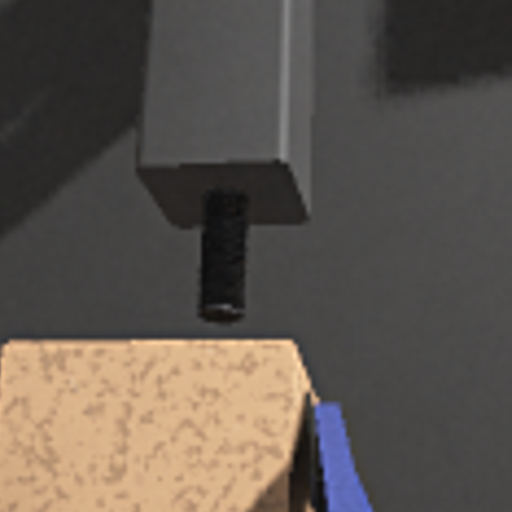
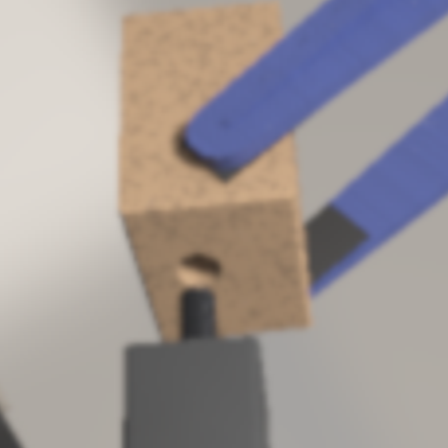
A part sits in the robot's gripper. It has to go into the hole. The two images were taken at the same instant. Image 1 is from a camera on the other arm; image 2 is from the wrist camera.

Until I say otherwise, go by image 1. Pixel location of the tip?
(220, 316)
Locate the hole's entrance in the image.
(195, 381)
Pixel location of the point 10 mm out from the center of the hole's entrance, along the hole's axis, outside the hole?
(198, 323)
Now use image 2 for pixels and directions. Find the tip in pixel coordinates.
(197, 297)
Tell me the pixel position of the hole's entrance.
(199, 269)
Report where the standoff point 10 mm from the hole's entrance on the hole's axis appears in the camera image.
(200, 305)
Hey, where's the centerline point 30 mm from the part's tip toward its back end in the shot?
(200, 414)
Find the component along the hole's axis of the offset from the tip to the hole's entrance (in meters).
0.0111 m
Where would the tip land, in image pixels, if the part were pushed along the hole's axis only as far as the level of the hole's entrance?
(196, 257)
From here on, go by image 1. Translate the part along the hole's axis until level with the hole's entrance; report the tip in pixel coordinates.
(217, 381)
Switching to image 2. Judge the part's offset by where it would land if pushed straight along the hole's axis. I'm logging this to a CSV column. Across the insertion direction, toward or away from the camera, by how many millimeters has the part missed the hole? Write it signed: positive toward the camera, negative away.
3.7
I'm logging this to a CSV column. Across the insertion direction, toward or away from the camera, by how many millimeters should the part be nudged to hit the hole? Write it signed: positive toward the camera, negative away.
-3.7
